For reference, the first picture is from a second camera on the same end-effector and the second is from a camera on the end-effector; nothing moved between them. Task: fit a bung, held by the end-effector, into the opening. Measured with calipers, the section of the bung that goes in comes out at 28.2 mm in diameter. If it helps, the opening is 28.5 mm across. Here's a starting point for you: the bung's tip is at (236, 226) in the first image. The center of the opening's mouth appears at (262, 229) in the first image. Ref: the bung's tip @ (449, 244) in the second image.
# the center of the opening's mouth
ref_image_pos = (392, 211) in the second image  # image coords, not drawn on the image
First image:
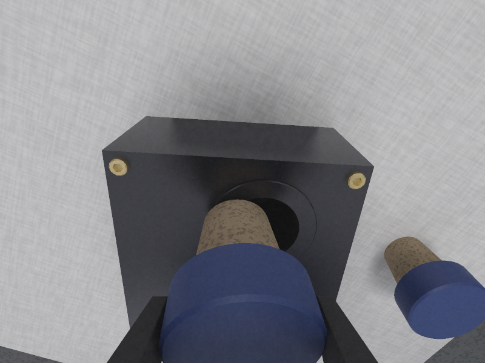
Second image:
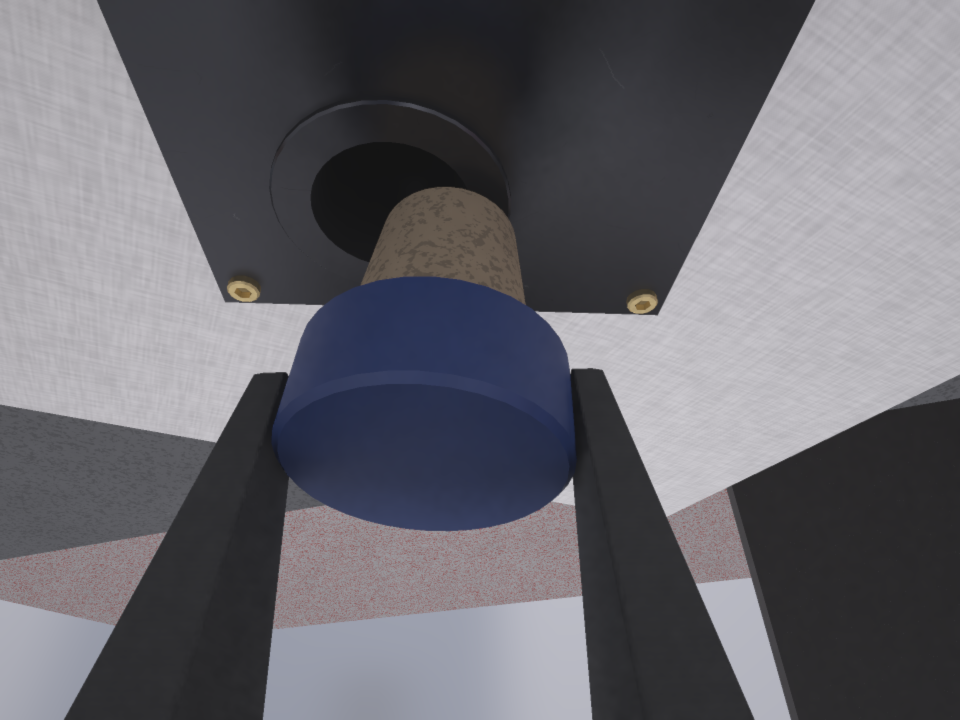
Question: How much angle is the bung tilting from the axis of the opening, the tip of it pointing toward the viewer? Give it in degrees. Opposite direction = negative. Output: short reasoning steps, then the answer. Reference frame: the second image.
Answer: If it were straight, the bung would be seen about 44° from end-on
It's seen about 39° from end-on
Its tail end leans 44 - 39 = 5° toward the viewer, so its tip points away from the viewer
=> -5

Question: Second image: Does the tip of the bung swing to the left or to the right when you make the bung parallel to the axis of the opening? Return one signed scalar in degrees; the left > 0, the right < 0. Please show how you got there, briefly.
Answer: Tip at (449, 244)
30 mm back along its center line: (435, 373)
If it were straight, that would be at (447, 383)
The difference has a component of 13.8 px to the left
At about 6.67 px/mm, that's 13.8 / 6.67 = 2.1 mm
Its tail end leans asin(2.1 / 30) = 4° that way, so its tip points to the right
=> 4

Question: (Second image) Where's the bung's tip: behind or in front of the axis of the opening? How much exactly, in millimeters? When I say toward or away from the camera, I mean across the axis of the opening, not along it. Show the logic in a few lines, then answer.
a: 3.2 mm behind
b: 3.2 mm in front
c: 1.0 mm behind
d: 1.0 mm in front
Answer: The second image: tip at (449, 244), opening at (392, 211)
The first image: tip at (236, 226), opening at (262, 229)
Let g be the gap along the axis, d the offset away from the second image's camera, and s the offset to the right in the second image
s ≈ 10.5 mm
In the second image it looks 4.4 mm out along the axis: 0.66 g + 0.75 d - 0.05 s = 4.4
In the first image it looks -2.2 mm out along the axis: 0.58 g - 0.79 d - 0.18 s = -2.2
Solving: g = 3.8 mm, d = 3.2 mm
=> a

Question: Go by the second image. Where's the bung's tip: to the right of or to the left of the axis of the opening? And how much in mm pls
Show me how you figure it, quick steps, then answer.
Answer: Tip at (449, 244), opening at (392, 211)
Gap along the axis ≈ 3.9 mm
Pushed straight in, it lands at (449, 229)
Its miss has a component of 58.0 px to the right
Scale that way ≈ 5.53 px/mm
Offset = 58.0 / 5.53 = 10.5 mm
=> right, 10.5 mm

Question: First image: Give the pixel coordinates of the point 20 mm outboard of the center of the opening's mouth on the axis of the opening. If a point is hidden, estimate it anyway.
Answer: (266, 265)

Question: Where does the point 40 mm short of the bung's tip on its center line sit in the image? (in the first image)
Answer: (242, 328)

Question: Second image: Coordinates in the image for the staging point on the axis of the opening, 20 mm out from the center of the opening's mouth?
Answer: (384, 295)

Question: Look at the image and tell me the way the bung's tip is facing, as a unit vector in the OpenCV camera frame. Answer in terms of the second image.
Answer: [0.04, -0.76, 0.65]

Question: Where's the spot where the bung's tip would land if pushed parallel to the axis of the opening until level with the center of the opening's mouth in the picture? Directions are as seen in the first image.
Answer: (236, 220)
